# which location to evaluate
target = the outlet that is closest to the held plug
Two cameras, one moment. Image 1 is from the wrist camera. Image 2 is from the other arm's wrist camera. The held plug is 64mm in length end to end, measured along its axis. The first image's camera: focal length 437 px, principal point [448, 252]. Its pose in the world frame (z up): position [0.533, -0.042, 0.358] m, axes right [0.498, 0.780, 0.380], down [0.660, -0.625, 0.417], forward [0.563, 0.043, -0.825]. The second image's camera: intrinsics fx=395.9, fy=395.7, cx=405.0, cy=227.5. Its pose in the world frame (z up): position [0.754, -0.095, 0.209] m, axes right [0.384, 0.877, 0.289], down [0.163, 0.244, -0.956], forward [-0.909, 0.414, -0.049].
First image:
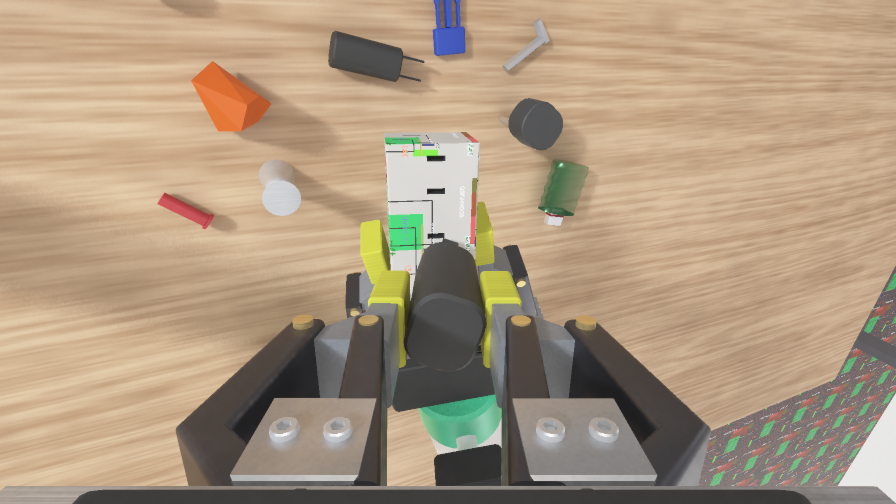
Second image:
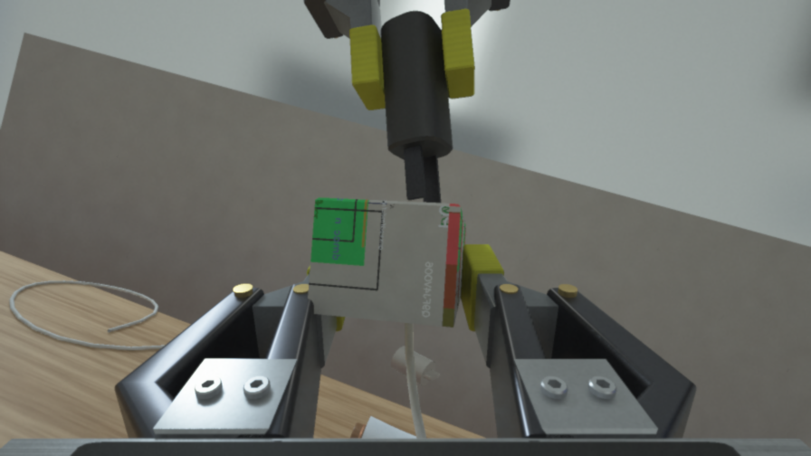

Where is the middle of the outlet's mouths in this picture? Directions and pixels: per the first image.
[435, 250]
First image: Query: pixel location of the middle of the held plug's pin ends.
[445, 256]
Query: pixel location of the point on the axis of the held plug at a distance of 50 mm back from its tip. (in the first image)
[444, 311]
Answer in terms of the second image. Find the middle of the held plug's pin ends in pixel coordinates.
[424, 202]
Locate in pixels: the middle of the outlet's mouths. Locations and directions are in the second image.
[415, 215]
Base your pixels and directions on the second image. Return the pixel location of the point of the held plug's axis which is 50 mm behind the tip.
[414, 66]
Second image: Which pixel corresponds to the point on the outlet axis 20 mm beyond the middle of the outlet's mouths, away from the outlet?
[418, 157]
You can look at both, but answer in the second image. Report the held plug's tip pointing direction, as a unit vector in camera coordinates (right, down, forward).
[0.07, 0.99, -0.15]
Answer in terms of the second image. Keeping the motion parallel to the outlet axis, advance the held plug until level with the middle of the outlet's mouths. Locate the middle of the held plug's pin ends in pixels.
[423, 215]
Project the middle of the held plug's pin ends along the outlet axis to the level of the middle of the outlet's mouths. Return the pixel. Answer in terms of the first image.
[443, 251]
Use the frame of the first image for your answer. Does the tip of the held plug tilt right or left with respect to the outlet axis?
Right
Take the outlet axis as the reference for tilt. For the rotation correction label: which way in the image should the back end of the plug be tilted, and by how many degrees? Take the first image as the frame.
Right, 7°
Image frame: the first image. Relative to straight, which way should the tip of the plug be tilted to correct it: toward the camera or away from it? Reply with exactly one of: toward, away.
toward
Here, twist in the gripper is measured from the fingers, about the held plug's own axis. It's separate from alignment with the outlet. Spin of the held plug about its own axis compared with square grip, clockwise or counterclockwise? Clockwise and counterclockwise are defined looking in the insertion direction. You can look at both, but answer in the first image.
Clockwise
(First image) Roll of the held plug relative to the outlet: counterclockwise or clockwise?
Clockwise
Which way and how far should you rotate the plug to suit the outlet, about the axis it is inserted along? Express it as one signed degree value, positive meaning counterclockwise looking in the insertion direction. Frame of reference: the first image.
+19°
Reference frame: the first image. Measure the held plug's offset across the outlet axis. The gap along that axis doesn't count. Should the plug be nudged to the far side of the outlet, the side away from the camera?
No
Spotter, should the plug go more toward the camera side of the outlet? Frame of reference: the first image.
Yes
